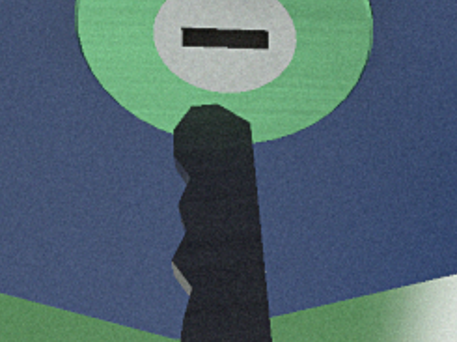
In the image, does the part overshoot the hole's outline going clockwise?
No.

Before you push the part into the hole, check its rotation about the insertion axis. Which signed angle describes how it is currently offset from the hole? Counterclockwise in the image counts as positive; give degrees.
+4°

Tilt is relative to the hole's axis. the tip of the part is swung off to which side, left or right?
left

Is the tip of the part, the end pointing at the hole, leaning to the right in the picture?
No

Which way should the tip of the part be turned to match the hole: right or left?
Right

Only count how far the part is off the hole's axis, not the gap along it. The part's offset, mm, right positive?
-1.3 mm

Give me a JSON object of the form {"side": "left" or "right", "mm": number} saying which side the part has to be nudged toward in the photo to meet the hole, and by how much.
{"side": "right", "mm": 1.3}
